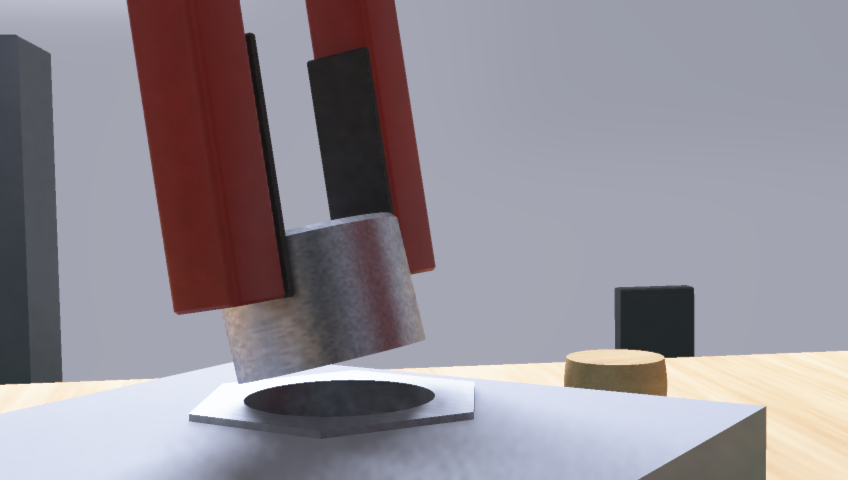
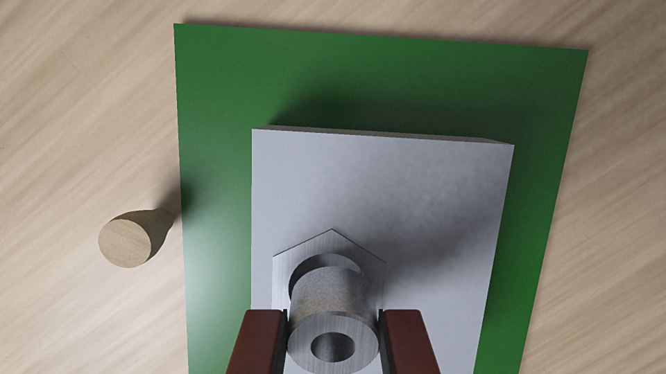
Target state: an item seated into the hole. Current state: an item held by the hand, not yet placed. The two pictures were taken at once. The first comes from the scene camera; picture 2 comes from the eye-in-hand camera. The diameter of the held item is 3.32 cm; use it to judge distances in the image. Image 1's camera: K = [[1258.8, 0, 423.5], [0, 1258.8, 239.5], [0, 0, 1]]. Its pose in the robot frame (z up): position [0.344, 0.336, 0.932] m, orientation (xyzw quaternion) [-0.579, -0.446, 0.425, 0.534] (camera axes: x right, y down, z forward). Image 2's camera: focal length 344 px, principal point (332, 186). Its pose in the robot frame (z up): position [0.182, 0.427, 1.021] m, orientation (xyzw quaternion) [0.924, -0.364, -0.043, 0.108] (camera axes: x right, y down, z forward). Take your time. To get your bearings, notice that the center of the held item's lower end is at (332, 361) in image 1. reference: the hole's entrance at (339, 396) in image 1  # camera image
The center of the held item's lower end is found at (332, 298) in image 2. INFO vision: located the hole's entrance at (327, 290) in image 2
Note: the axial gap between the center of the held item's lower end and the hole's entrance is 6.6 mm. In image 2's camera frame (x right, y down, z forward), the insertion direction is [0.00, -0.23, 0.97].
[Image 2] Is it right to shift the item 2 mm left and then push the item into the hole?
No. Swing the item's rear end 14° to the near side, pivoting on its leading end. Then make that move, and slide it straight in.
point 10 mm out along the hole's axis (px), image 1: (338, 340)
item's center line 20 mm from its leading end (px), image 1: (306, 248)
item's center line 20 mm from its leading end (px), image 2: (333, 341)
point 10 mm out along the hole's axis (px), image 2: (327, 303)
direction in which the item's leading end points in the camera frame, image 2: [0.00, -0.46, 0.89]
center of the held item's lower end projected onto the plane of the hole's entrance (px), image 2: (332, 289)
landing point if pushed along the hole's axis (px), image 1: (333, 399)
